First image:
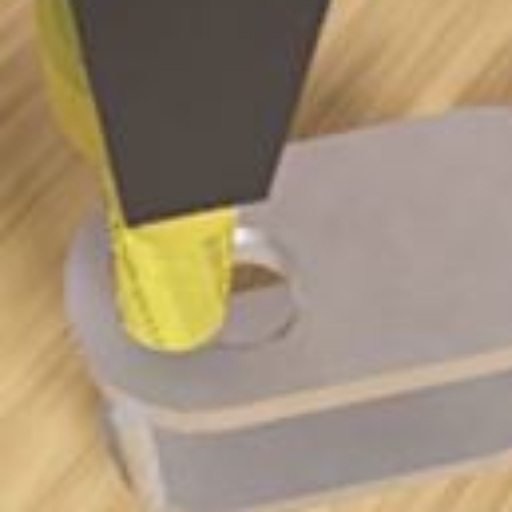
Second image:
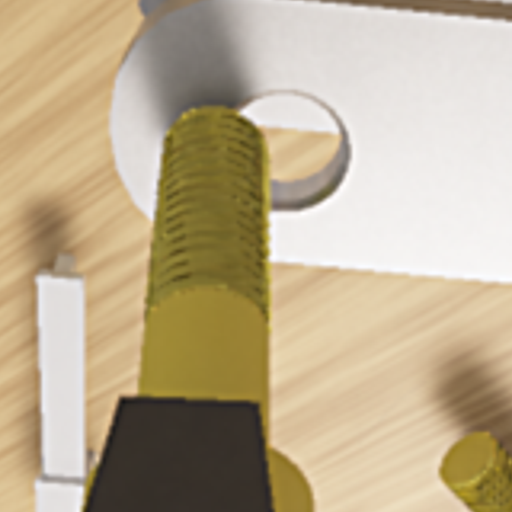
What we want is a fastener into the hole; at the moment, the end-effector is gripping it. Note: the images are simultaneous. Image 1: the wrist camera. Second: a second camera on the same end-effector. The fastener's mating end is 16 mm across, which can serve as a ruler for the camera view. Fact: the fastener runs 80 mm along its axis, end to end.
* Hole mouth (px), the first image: [240, 288]
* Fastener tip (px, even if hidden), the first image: [173, 300]
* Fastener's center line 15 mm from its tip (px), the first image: [172, 261]
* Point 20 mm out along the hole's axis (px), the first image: [236, 219]
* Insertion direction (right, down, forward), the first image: [0.06, 0.39, 0.92]
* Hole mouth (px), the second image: [284, 153]
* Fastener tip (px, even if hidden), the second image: [215, 152]
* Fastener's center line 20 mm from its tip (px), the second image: [211, 239]
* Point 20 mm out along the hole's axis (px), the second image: [281, 224]
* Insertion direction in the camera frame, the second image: [0.01, -0.67, 0.74]
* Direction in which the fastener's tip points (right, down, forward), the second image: [-0.02, -0.76, 0.65]
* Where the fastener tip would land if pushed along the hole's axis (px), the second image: [216, 148]
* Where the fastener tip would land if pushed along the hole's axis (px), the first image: [173, 304]

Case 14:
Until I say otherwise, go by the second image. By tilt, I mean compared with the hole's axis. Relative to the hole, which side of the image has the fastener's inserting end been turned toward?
Left

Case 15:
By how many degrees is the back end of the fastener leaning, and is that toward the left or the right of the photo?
3°, toward the right.

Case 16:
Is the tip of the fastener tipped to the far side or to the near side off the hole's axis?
Near side

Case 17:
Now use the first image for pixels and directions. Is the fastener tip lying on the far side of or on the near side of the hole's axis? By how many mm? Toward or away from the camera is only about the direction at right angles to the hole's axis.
1.4 mm to the near side

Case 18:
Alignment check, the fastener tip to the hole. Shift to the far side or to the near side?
Far side

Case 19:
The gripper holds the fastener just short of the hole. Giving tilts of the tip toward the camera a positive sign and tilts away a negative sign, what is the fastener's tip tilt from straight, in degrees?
-7°

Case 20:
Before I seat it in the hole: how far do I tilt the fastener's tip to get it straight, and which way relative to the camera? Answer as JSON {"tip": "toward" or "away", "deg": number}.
{"tip": "toward", "deg": 7}

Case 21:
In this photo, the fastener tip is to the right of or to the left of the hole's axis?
Left

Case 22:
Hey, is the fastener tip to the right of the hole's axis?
No
